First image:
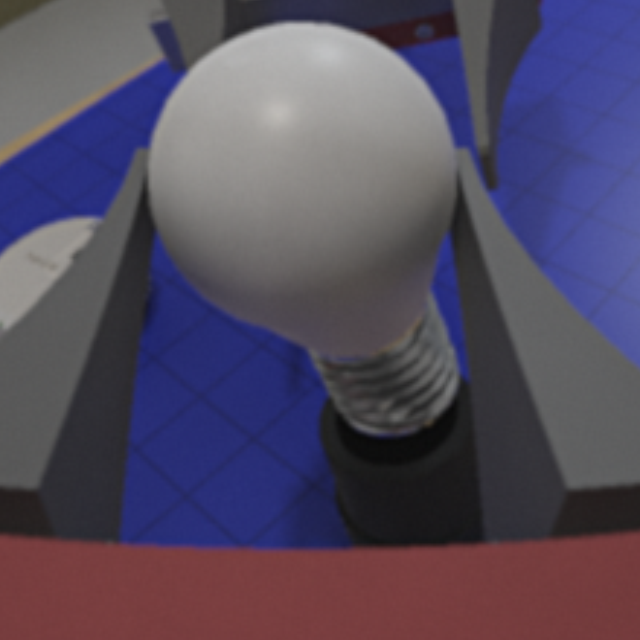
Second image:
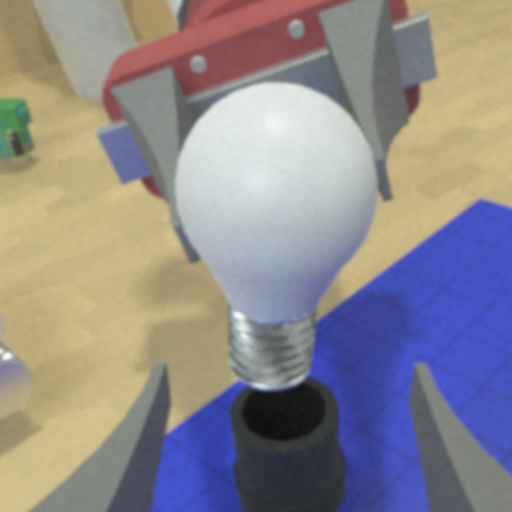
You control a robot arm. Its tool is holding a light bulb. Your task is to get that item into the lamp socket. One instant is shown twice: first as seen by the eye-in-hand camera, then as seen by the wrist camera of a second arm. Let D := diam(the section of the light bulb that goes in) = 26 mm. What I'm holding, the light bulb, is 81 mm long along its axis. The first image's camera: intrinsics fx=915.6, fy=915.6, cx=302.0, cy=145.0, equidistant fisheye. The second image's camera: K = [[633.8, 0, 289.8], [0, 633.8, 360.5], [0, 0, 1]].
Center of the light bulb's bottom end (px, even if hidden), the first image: (399, 386)
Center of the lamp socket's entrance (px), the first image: (396, 414)
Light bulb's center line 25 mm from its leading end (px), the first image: (361, 305)
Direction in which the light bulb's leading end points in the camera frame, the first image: [0.34, 0.77, 0.54]
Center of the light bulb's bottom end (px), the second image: (270, 364)
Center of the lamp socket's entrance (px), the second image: (283, 409)
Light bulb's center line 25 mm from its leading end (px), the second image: (272, 296)
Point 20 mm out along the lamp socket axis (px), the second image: (279, 361)
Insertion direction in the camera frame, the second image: [0.07, 0.75, 0.66]
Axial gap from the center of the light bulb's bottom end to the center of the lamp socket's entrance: 15.2 mm
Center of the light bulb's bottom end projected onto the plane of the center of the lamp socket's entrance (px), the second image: (274, 399)
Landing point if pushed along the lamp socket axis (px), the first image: (410, 430)

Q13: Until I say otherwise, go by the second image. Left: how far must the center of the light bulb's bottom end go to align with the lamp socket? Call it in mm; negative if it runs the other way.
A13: -2.7

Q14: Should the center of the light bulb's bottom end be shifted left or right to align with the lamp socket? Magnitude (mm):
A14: 2.7 mm right

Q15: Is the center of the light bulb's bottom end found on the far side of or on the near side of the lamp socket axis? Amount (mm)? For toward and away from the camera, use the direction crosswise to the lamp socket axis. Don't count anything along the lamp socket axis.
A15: 4.9 mm to the far side

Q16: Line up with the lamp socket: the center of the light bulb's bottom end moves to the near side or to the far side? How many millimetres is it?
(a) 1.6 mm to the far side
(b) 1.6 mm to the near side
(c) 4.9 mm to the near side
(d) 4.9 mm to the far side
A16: c

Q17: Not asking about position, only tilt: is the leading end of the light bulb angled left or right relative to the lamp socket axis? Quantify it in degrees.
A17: 7° left

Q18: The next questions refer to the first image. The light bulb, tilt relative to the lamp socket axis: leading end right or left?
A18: Right
